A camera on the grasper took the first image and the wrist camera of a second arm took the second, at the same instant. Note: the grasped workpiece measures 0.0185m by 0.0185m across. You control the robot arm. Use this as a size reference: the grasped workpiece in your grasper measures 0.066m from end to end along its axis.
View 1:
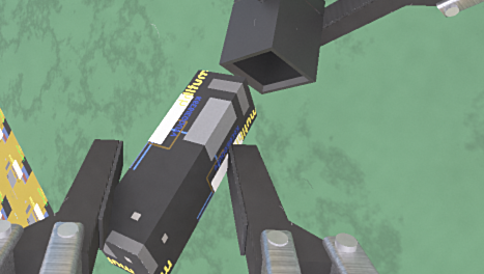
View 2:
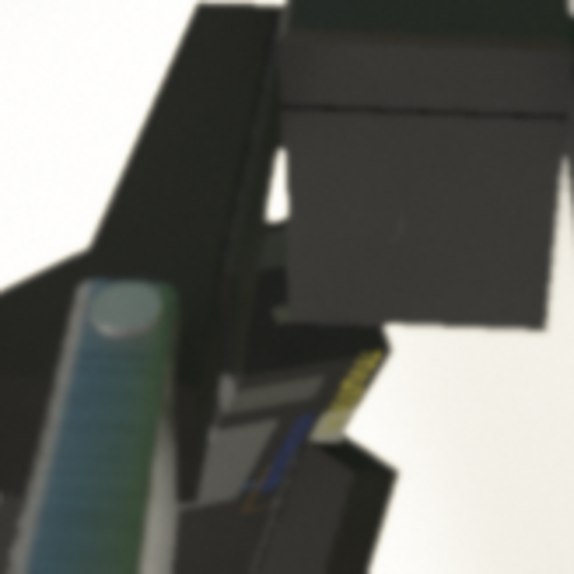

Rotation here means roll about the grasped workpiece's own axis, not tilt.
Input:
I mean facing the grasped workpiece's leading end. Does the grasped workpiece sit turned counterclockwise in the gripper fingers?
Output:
no
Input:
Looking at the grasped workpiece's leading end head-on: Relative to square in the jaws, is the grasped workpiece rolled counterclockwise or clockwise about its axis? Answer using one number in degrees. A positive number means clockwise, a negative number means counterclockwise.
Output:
+22
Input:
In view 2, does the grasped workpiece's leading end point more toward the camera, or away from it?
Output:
toward
